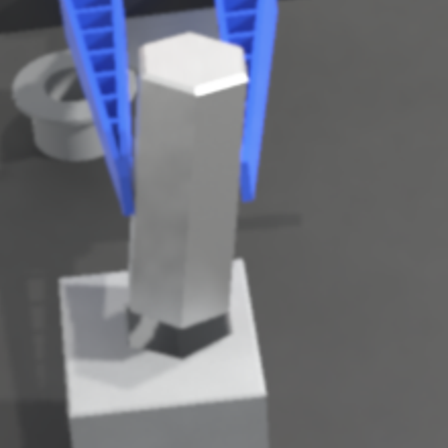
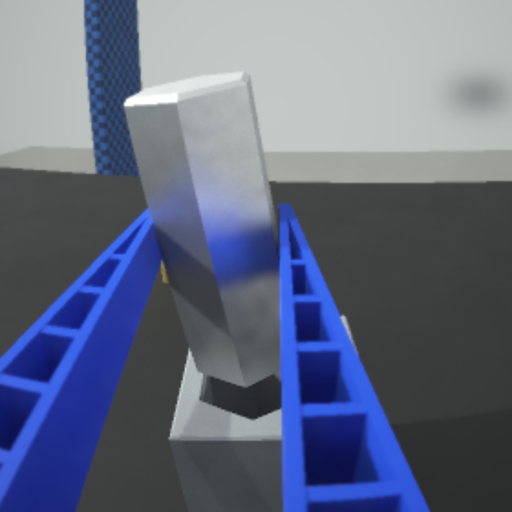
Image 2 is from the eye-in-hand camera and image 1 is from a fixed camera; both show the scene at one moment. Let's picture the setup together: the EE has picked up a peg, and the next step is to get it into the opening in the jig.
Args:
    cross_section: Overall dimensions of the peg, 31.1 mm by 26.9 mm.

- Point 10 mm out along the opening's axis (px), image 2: [251, 353]
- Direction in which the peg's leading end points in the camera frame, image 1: [-0.07, 0.85, 0.52]
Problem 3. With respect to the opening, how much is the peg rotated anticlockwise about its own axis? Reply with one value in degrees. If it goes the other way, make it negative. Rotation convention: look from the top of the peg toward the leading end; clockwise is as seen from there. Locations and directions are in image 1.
-2
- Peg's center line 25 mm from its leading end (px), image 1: [182, 222]
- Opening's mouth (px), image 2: [253, 380]
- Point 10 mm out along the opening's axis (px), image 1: [175, 291]
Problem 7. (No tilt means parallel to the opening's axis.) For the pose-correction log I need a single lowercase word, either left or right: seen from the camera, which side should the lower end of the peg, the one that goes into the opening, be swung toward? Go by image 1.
right
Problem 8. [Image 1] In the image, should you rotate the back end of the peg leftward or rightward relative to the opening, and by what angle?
Leftward, 7°
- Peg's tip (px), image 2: [249, 352]
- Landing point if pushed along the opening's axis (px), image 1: [180, 323]
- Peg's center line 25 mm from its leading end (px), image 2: [230, 279]
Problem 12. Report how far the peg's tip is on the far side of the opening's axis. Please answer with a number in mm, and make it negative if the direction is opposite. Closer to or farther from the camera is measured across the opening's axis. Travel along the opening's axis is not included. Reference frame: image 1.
-1.7
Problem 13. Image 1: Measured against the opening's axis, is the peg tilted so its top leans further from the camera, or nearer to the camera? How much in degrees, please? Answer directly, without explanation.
Further, 4°
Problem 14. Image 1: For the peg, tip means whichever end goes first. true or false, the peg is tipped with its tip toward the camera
true
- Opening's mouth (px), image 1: [177, 319]
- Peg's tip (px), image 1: [178, 297]
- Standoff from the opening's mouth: 9.2 mm
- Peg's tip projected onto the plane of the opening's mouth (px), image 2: [251, 377]
